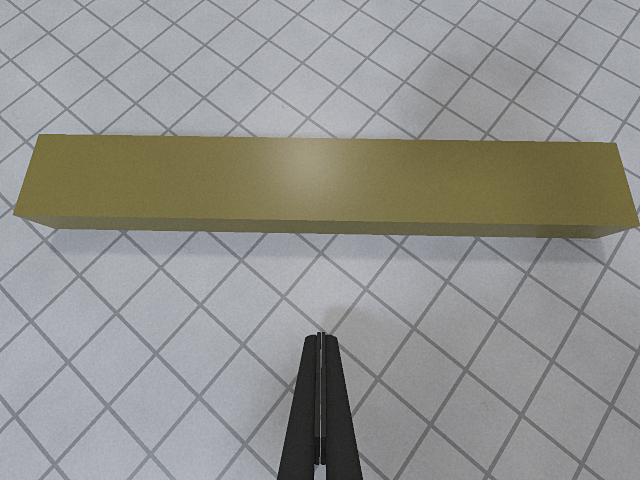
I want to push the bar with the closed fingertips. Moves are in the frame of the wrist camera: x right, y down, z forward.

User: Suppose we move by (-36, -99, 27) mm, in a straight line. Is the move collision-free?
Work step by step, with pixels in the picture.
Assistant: Path of the gripper's tip: (321, 345) to (230, 75)
Height above the table: 7 mm to 7 mm
After 37 mm, a finger hits the bar at (286, 222).
Answer: No

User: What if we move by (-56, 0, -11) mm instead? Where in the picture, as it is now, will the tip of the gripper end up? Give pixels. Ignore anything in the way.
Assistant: (112, 360)
